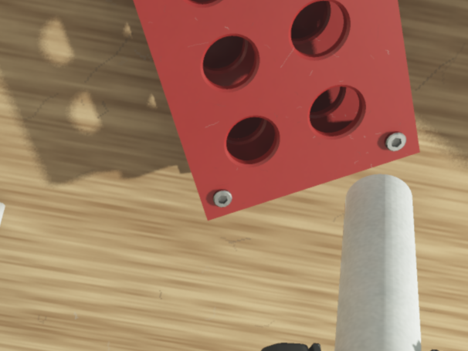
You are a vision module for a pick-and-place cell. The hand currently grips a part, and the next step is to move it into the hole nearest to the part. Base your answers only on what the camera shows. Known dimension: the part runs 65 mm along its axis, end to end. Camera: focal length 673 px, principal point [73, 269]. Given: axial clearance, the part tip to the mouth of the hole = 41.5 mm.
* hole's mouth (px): [336, 112]
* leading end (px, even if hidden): [378, 197]
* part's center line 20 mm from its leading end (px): [377, 259]
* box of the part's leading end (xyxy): [348, 174, 408, 220]
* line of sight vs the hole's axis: 26°
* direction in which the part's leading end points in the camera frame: [0.33, -0.61, 0.72]
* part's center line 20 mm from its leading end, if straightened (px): [418, 248]
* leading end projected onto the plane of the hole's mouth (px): [320, 124]
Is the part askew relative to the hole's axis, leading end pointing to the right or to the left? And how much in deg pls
17° right
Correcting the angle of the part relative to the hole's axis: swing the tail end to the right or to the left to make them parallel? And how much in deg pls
17° right
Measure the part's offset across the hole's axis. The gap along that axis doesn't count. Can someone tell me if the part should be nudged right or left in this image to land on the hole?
It should be nudged right.
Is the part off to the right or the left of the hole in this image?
The left
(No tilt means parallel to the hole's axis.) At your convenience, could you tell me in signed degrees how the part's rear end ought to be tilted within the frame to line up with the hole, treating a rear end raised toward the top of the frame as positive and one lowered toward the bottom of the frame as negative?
+8°
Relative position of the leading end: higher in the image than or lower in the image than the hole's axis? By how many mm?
3 mm lower
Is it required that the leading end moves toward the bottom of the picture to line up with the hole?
no
